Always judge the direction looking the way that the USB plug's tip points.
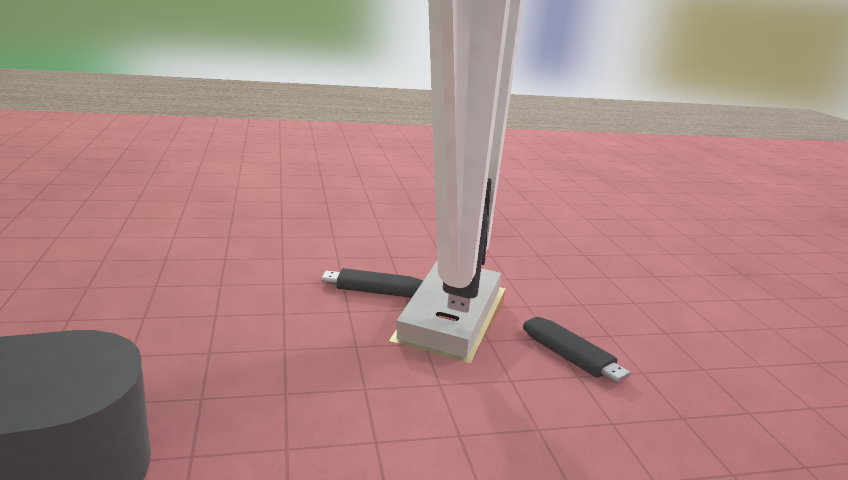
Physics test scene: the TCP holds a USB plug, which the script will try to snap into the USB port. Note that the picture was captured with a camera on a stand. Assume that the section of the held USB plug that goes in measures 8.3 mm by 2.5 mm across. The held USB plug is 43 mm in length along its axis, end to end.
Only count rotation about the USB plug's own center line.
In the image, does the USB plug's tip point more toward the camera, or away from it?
away
